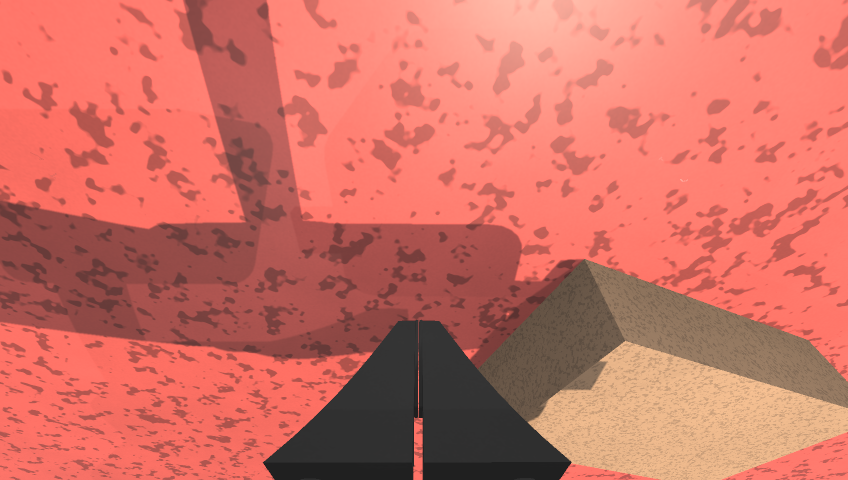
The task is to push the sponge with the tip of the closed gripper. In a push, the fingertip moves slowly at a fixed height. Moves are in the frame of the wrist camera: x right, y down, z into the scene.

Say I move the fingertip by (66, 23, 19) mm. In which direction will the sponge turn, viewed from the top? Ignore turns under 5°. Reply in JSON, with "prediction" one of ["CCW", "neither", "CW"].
{"prediction": "neither"}

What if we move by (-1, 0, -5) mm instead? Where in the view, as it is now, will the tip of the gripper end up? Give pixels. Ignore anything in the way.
(415, 329)
